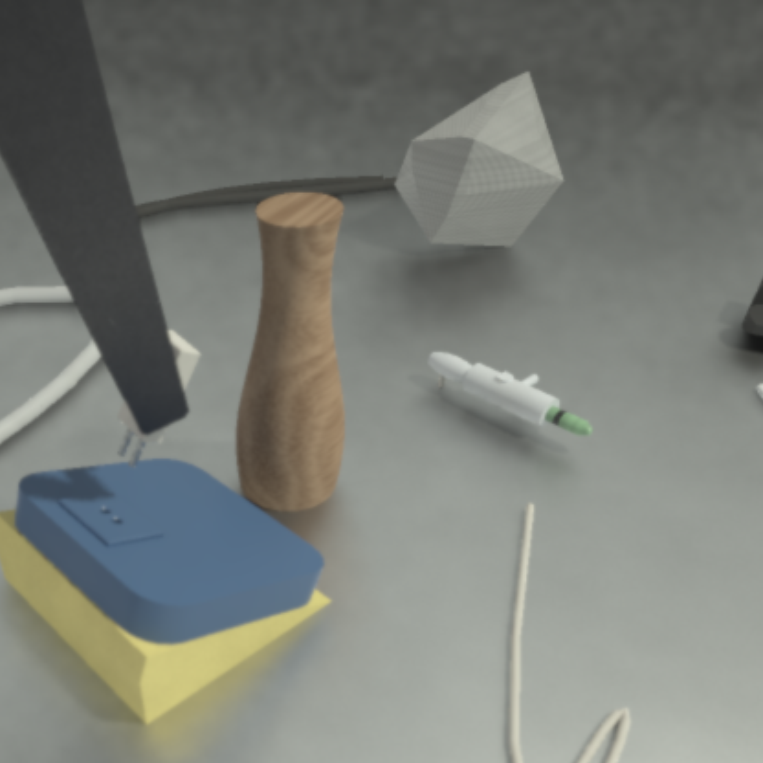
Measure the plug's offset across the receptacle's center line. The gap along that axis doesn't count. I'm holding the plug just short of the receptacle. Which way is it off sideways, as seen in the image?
Right.
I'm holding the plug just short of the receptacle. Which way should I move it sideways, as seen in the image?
Left.
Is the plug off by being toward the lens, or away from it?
Away from the lens, 8.1 mm.
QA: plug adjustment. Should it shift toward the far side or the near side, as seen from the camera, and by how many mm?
Near side, 8.1 mm
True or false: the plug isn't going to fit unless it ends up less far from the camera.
True
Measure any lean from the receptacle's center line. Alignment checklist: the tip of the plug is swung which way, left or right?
left
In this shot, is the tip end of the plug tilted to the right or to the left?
It's tilted to the left.
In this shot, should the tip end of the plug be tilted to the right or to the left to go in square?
It should be tilted to the right.
